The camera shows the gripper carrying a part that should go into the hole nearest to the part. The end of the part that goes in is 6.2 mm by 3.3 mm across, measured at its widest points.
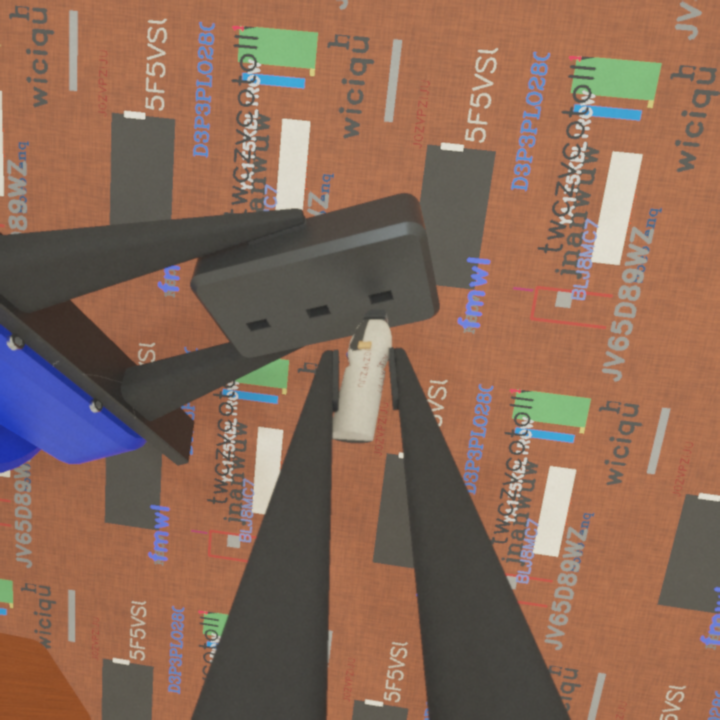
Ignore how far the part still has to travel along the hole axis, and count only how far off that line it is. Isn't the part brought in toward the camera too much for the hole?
No

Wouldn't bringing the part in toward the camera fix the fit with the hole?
Yes

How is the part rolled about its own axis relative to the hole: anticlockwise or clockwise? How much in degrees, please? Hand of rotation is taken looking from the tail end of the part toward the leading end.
Clockwise, 2°

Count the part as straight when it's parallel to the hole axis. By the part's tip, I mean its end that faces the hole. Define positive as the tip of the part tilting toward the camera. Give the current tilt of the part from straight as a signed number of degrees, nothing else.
3

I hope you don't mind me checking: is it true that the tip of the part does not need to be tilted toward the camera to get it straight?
Yes

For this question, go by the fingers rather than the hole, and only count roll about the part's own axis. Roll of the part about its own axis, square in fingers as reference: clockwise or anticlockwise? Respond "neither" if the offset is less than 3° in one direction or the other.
Anticlockwise

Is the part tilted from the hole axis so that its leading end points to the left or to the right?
Right

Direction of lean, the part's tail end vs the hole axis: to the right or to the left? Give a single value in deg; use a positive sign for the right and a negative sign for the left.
-13
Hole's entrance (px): [381, 297]
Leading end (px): [377, 312]
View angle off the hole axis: 43°
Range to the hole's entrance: 13.6 cm

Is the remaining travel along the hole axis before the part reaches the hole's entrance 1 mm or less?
No
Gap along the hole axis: 4.7 mm
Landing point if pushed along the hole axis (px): [376, 300]
